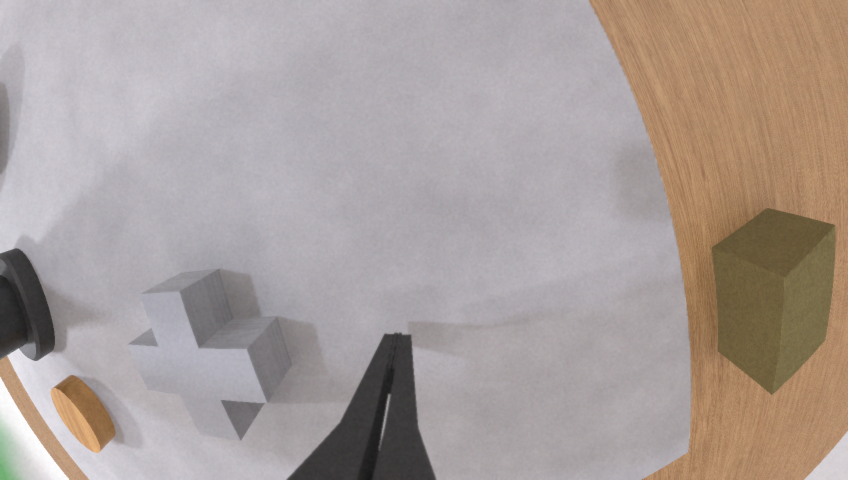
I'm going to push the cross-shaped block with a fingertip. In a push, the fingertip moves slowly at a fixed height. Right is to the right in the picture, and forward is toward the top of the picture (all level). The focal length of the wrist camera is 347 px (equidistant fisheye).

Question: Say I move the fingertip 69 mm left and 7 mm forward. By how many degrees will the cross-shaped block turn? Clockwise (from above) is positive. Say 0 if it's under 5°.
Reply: -16
